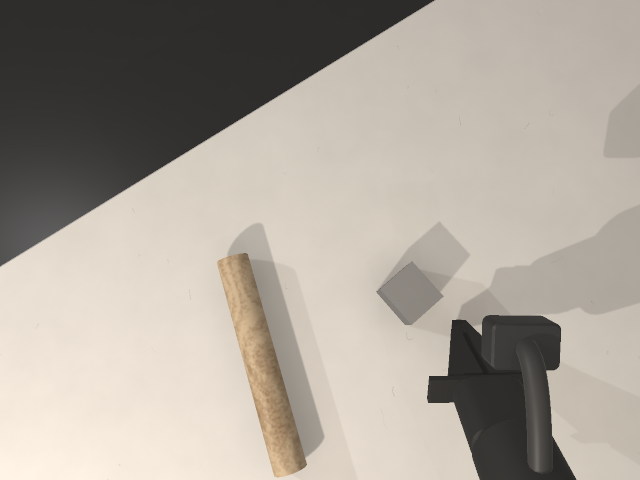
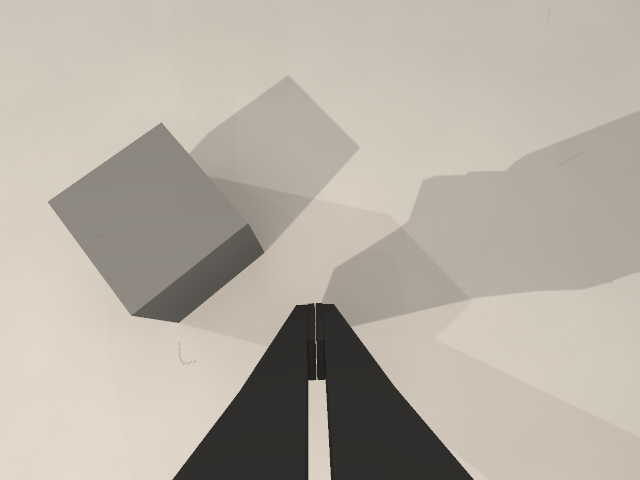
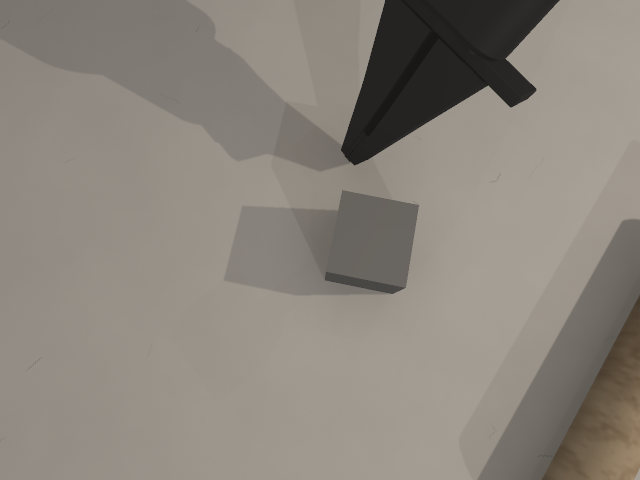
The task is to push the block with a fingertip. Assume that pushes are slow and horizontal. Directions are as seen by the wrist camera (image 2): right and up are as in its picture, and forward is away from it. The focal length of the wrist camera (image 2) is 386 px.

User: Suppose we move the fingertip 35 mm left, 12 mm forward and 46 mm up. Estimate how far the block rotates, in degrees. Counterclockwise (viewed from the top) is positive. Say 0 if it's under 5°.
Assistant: 41
